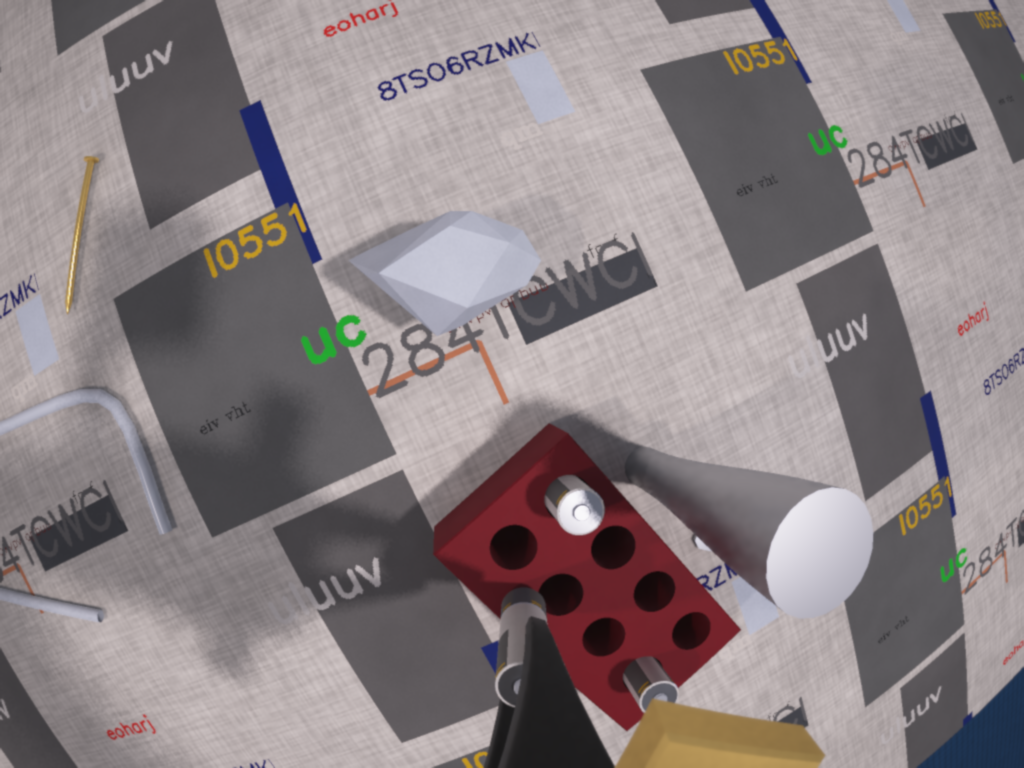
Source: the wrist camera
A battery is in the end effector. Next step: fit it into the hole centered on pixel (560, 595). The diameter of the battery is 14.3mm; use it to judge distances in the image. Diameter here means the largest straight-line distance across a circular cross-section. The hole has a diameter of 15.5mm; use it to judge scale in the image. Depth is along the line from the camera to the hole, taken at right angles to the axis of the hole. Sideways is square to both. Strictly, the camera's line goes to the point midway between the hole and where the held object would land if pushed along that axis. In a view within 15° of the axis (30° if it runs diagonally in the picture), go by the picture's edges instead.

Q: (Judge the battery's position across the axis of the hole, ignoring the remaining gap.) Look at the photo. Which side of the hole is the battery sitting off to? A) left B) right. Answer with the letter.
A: A

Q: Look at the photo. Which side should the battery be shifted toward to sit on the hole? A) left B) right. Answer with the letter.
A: B

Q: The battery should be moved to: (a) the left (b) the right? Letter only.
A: b

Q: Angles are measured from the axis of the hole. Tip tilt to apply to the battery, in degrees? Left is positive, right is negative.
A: +7.2°

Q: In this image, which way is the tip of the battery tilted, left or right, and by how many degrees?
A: Right, 7.2 degrees
